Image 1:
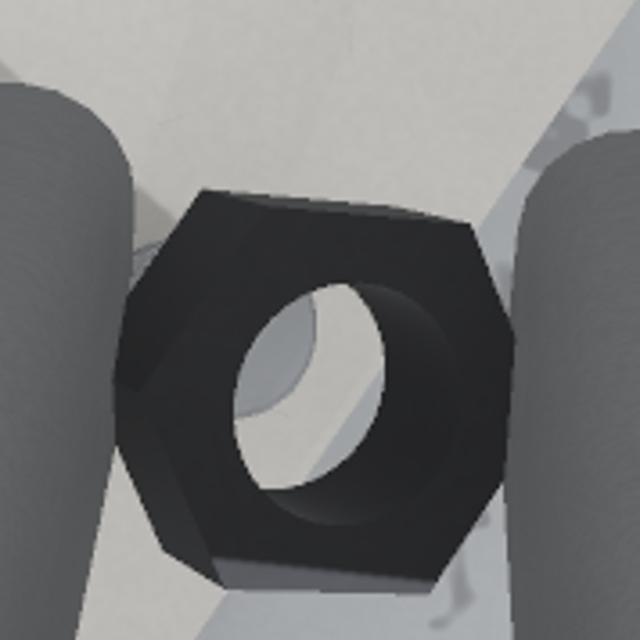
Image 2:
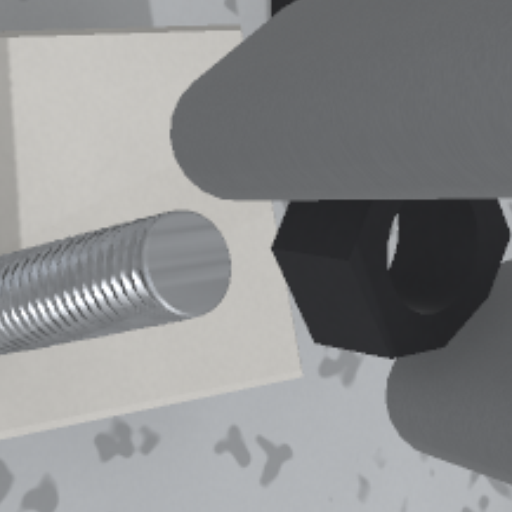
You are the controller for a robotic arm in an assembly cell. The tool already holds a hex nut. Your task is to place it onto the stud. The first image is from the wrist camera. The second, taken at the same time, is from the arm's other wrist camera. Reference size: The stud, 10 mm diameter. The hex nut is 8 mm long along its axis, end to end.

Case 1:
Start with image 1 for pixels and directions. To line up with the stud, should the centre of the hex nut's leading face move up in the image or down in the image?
Up
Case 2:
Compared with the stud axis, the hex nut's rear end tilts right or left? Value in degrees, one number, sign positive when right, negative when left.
14
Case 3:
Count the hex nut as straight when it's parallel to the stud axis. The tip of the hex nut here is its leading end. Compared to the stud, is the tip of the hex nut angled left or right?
Left.
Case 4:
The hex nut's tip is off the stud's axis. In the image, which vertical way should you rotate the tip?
Down
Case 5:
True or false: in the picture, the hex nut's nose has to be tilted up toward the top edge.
False
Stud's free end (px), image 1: (227,326)
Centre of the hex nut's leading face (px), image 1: (278,375)
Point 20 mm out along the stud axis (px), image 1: (272,335)
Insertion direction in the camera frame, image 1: [-0.22, 0.01, 0.98]
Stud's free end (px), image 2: (189,262)
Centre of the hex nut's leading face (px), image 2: (353,235)
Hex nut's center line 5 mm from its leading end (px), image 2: (400,242)
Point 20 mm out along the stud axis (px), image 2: (338,228)
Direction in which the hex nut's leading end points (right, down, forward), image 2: [-0.75, -0.11, 0.65]
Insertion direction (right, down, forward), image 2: [-0.70, 0.15, 0.70]
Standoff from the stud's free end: 23.3 mm
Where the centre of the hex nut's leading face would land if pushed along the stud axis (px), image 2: (178,274)
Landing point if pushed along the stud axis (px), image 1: (224,359)
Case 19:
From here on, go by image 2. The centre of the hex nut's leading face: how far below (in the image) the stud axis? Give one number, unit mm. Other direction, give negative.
0.8
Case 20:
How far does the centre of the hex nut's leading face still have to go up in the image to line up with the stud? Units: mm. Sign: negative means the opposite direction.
0.8
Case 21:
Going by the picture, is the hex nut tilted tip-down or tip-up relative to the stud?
tip-up
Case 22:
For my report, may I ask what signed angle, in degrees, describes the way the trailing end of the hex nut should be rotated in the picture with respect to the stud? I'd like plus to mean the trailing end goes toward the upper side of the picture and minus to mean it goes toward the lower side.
+15°
